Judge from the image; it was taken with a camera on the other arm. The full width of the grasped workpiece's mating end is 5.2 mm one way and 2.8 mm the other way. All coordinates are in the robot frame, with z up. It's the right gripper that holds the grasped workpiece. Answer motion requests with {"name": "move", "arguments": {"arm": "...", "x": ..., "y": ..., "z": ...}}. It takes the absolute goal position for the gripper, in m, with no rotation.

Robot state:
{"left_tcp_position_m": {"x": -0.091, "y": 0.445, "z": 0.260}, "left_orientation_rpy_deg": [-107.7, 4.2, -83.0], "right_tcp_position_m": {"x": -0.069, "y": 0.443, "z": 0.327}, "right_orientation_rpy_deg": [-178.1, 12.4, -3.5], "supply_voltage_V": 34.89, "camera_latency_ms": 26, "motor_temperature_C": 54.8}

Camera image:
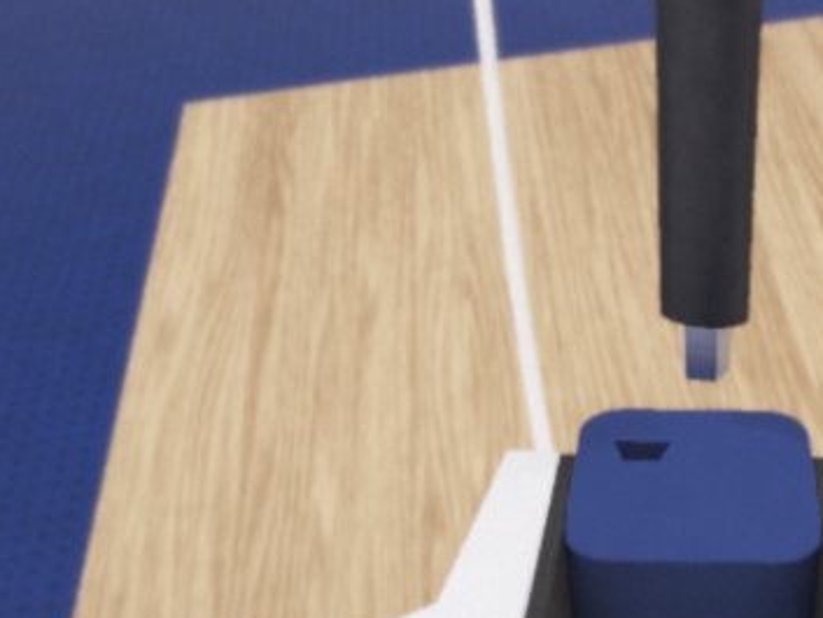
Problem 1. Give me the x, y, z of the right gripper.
{"x": -0.069, "y": 0.443, "z": 0.327}
